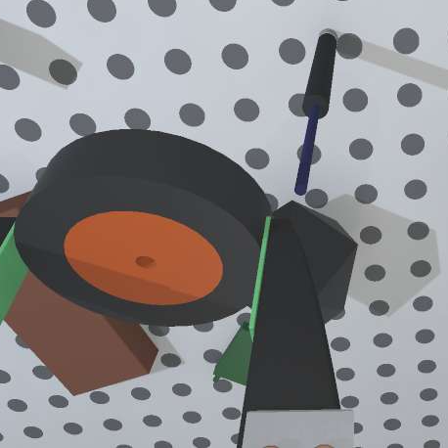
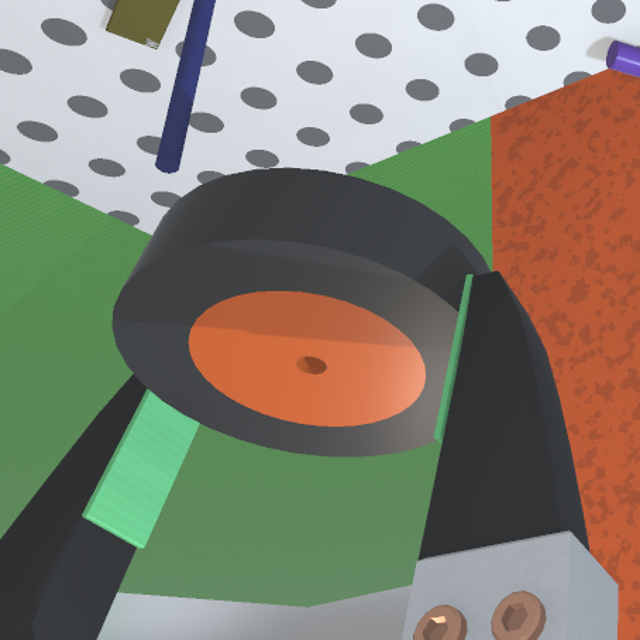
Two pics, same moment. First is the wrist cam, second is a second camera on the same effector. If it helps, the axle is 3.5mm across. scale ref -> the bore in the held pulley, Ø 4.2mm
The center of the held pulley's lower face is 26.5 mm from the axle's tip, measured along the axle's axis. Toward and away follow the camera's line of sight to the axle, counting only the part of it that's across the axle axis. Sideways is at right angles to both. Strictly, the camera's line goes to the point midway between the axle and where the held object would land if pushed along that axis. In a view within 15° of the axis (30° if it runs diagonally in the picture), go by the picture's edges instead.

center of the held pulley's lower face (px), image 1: (163, 212)
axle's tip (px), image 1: (300, 191)
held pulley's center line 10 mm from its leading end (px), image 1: (151, 245)
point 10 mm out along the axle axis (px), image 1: (296, 209)
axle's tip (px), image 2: (166, 169)
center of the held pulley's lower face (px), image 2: (335, 290)
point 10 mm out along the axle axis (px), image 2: (155, 219)
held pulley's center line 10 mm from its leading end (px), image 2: (319, 340)
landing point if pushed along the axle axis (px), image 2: (348, 154)
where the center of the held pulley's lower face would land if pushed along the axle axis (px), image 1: (193, 160)

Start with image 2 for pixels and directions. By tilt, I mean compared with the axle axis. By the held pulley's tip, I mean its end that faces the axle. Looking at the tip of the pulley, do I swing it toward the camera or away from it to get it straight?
Toward

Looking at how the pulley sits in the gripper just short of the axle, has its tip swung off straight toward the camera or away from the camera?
Its tip has swung 11° away from the camera.

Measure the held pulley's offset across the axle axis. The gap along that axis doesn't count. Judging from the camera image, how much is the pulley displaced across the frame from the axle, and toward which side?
27 mm toward the right

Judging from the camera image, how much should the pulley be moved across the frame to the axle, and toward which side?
27 mm toward the left

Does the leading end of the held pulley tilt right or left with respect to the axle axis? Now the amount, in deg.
10° right

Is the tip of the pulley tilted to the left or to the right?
The tip is tilted to the right.

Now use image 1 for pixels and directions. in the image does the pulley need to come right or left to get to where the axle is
right

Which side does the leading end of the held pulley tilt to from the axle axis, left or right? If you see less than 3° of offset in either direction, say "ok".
left

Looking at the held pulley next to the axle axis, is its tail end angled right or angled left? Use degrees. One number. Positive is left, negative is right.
-5
